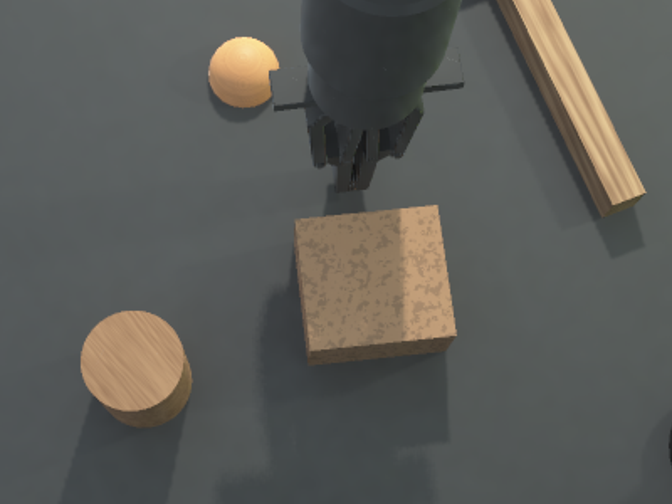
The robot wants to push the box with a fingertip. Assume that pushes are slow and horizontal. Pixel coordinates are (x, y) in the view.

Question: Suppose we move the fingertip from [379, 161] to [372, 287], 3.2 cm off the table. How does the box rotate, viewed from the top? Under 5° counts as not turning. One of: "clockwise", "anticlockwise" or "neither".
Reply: neither

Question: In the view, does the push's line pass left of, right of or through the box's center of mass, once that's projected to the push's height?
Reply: Through it

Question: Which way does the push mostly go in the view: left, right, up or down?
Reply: down
